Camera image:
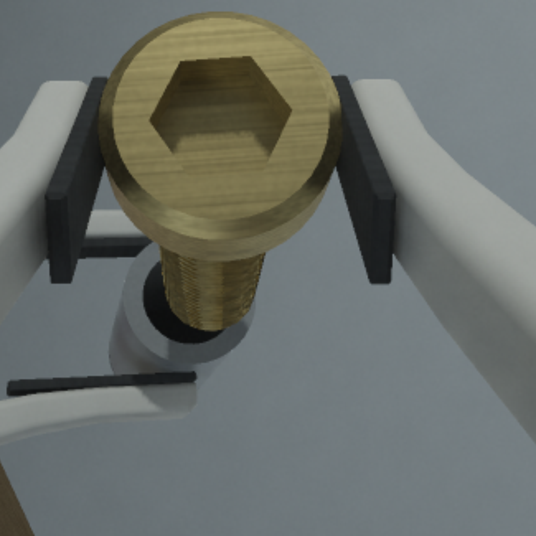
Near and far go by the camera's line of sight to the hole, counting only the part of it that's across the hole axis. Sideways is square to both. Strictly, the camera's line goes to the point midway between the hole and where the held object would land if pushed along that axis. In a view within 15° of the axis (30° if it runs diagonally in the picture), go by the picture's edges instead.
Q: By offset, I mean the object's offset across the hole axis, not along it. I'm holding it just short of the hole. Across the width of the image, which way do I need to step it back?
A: To the left.

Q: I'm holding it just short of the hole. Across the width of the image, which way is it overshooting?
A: To the right.

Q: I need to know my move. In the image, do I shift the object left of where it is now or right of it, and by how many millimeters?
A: Left of it, 2 mm

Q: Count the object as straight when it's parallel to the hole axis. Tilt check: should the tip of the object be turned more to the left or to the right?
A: left

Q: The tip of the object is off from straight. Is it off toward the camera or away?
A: away

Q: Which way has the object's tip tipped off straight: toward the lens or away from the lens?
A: Away from the lens, by 5°.

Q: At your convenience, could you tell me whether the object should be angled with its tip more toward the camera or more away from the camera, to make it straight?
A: Toward
